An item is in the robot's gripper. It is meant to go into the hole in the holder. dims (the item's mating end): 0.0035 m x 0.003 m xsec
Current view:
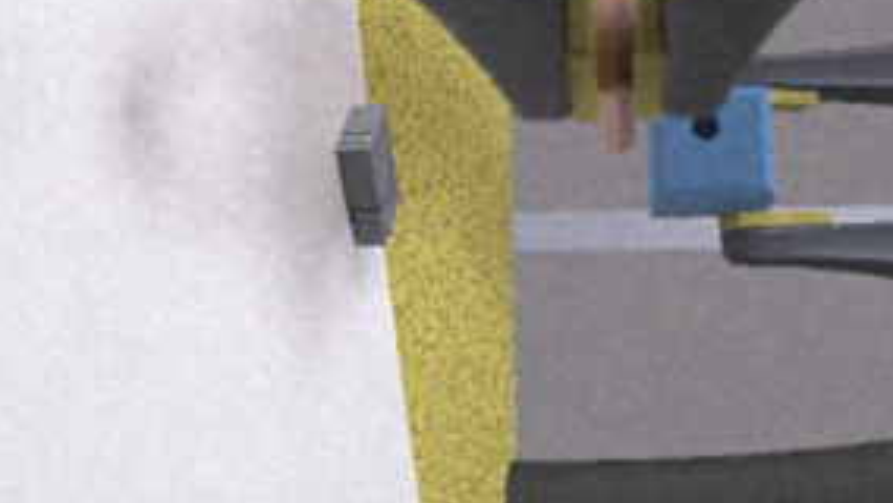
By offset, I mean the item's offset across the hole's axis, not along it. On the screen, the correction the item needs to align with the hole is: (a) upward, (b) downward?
(a) upward
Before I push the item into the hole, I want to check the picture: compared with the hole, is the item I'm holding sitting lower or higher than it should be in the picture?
lower
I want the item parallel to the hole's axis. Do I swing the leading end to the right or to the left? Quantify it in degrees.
left, 2°
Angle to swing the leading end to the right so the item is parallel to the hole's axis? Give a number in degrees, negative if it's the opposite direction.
-2
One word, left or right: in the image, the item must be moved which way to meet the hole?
right
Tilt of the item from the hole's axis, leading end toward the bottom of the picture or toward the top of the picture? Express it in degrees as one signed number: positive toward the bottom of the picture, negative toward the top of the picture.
-6
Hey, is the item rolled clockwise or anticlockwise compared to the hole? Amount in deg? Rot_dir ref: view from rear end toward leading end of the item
Can't tell exactly from this view: somewhere between 12° clockwise and 18° anticlockwise. A closer look or another angle would help.
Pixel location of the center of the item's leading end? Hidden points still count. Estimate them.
(621, 139)
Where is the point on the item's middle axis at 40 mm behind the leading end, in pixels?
(617, 83)
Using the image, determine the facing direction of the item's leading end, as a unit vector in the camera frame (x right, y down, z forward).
[-0.01, 0.15, 0.99]
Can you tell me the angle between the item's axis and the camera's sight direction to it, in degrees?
7°
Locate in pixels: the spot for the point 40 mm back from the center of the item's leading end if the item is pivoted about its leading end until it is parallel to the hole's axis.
(631, 36)
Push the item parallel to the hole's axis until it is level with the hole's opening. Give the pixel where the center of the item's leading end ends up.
(616, 180)
